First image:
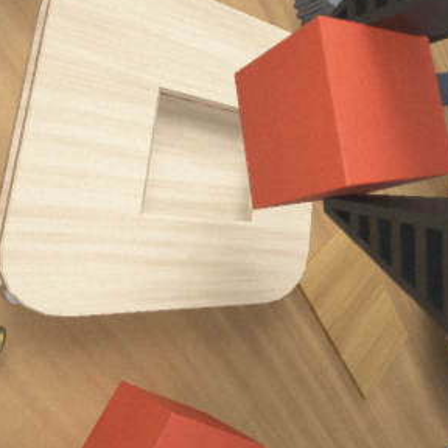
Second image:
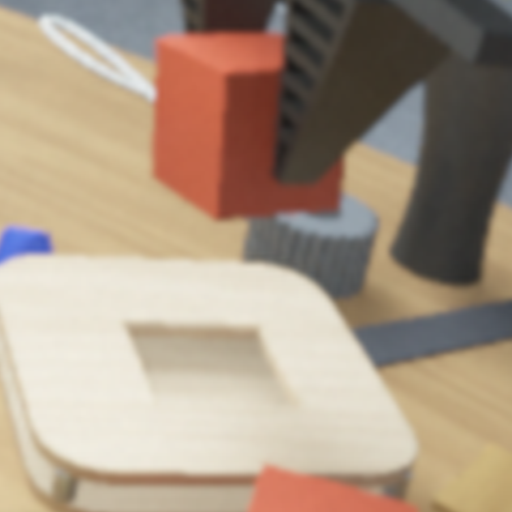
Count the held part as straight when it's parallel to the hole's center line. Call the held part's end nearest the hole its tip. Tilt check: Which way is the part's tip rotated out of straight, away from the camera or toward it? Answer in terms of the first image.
The tip is rotated 3° away from the camera.

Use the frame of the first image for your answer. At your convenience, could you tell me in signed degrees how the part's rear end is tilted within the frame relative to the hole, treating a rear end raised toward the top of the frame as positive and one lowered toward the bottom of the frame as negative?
+8°

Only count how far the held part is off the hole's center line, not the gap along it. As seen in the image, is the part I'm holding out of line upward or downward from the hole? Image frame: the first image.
upward

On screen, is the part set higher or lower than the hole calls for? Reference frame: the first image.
higher

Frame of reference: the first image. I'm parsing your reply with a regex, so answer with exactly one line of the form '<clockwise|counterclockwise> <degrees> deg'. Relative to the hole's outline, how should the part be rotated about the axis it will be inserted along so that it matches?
clockwise 11 deg

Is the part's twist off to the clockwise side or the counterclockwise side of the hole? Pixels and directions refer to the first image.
counterclockwise
